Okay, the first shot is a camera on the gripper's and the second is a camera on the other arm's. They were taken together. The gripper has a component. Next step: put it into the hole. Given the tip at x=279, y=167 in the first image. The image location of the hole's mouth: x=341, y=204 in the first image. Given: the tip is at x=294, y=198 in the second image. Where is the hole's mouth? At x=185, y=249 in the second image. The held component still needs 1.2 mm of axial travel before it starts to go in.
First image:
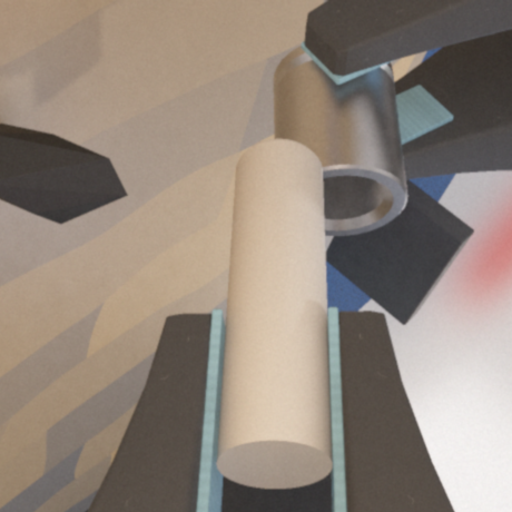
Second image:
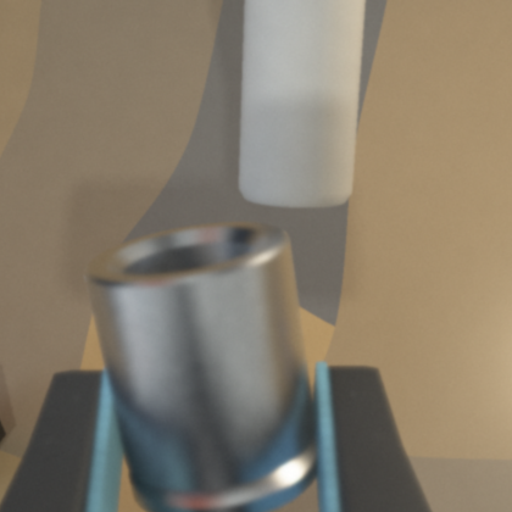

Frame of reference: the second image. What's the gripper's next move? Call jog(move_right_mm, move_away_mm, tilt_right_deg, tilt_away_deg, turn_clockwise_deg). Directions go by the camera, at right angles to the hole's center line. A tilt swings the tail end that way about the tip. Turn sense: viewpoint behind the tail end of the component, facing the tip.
jog(-11.7, -9.6, -11, -2, 0)
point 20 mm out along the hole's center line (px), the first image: x=350, y=324
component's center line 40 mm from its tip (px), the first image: x=275, y=432
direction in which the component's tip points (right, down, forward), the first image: [0.01, -0.79, 0.62]
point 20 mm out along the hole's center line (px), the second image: x=147, y=37
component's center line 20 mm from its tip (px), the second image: x=304, y=1
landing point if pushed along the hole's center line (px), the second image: x=296, y=209
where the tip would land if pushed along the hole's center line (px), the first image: x=279, y=160
